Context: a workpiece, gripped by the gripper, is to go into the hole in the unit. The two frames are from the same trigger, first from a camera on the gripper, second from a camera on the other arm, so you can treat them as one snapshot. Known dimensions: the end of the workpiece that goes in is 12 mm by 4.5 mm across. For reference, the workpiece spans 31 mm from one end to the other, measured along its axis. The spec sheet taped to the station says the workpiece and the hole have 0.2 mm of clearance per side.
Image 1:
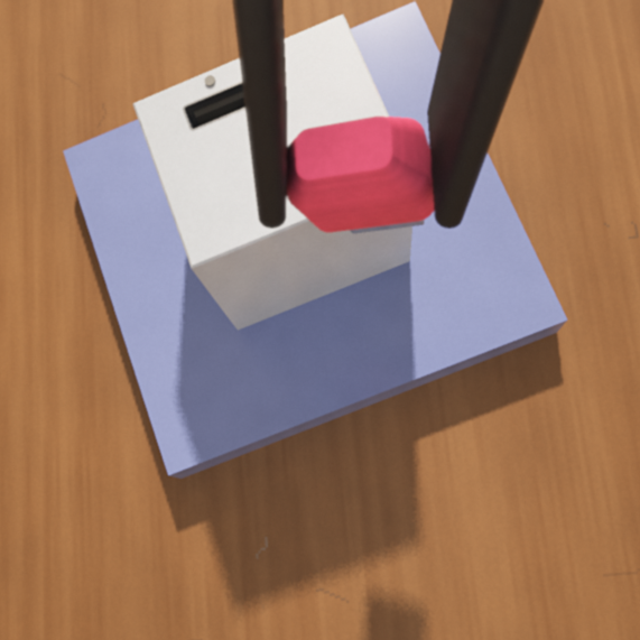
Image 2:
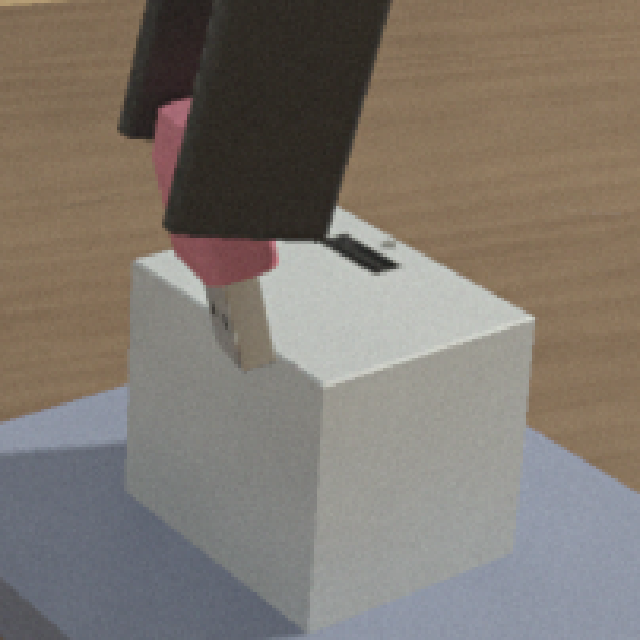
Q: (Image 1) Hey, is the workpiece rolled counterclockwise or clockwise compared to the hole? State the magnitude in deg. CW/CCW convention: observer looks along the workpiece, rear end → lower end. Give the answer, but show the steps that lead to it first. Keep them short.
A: Across its lower end, its midline runs from (351, 220) to (424, 211)
Matched to the hole, that would run from (354, 232) to (421, 198)
So it's rolled about 20° clockwise
=> 20° clockwise

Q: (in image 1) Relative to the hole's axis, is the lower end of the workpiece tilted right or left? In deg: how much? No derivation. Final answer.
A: 12° right

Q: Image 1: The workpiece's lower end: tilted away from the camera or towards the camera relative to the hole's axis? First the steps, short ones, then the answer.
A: Lower end at (387, 216)
30 mm back along its center line: (344, 151)
If it were straight, that would be at (386, 95)
The difference has a component of 37.3 px towards the camera
At about 7.57 px/mm, that's 37.3 / 7.57 = 4.9 mm
Its rear end leans asin(4.9 / 30) = 9° that way, so its lower end points away from the camera
=> Away

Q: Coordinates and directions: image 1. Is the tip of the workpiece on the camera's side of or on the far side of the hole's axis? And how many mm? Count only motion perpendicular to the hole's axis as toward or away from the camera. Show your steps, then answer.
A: Image 1: lower end at (387, 216), hole at (219, 105)
Image 2: lower end at (246, 353), hole at (359, 254)
Let g be the gap along the axis, d the offset away from image 1's camera, and s the offset to the right in image 1
s ≈ 23.4 mm
In image 1 it looks -24.6 mm out along the axis: 0.62 g + 0.78 d - 0.11 s = -24.6
In image 2 it looks -12.8 mm out along the axis: 0.91 g + 0.23 d - 0.35 s = -12.8
Solving: g = 2.6 mm, d = -30.3 mm
=> 30.3 mm to the camera's side
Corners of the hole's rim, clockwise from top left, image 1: (183, 107), (246, 80), (255, 102), (192, 129)
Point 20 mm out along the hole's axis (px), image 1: (185, 19)
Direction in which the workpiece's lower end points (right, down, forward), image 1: [0.29, -0.05, 0.96]
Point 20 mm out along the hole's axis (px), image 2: (368, 116)
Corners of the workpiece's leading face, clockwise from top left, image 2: (216, 343), (250, 333), (278, 362), (242, 373)
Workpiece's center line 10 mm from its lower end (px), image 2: (229, 276)
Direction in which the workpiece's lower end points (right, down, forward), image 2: [0.20, 0.95, 0.25]
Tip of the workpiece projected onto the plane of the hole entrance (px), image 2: (245, 372)
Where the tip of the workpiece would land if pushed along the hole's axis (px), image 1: (387, 223)
